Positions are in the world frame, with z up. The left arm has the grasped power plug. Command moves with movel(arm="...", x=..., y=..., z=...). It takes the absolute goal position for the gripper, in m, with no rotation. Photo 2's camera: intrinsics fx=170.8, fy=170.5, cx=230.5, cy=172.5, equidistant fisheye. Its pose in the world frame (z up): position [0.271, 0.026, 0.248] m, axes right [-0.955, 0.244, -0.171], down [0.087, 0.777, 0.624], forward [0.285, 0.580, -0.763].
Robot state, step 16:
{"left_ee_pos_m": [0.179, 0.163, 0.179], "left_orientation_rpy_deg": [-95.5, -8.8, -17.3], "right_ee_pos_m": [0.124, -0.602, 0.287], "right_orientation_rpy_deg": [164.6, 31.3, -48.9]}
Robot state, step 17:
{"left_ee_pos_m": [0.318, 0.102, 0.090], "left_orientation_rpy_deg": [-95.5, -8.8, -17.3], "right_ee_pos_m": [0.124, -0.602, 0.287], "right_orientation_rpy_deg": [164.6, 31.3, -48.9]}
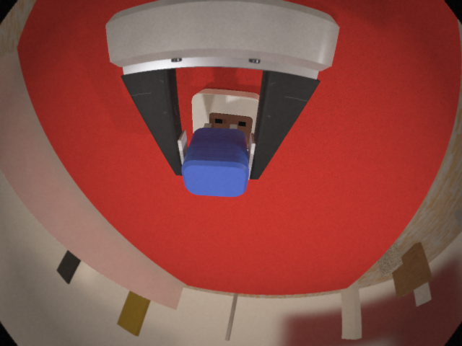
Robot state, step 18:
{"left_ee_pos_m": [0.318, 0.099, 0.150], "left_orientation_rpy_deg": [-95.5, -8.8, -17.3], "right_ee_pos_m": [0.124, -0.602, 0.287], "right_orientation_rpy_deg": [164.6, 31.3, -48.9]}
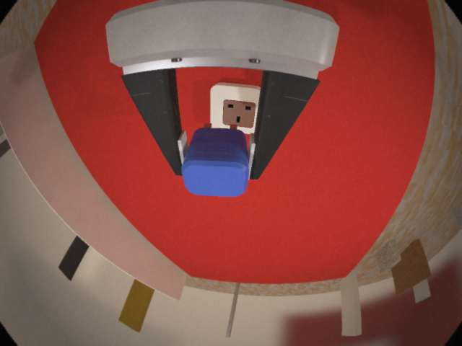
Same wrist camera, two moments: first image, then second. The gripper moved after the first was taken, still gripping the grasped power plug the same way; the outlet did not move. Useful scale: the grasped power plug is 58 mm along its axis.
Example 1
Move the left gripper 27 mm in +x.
movel(arm="left", x=0.345, y=0.099, z=0.150)
